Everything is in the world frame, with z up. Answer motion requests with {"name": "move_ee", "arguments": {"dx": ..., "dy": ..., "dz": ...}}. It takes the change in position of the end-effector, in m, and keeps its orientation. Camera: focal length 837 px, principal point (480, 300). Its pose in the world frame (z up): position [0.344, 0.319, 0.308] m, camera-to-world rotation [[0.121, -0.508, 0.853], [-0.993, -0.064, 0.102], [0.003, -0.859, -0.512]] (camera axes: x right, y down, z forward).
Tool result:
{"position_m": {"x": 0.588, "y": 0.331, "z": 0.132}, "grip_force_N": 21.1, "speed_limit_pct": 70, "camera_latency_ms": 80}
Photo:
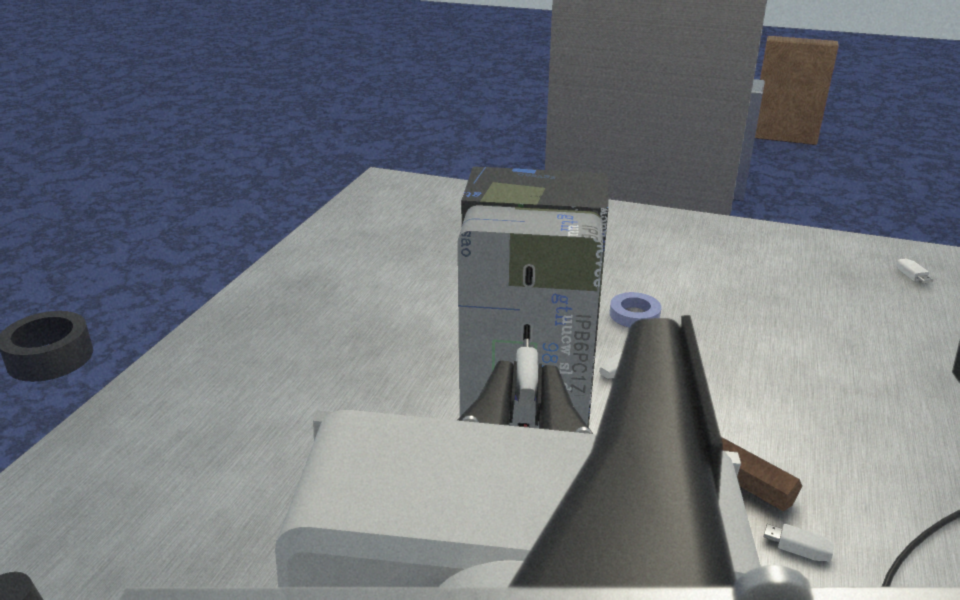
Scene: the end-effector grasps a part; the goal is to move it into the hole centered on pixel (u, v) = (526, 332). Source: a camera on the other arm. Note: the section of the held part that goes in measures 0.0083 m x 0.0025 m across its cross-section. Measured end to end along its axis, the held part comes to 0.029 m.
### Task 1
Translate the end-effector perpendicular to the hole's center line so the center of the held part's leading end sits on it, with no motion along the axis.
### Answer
{"name": "move_ee", "arguments": {"dx": 0.000, "dy": 0.001, "dz": -0.011}}
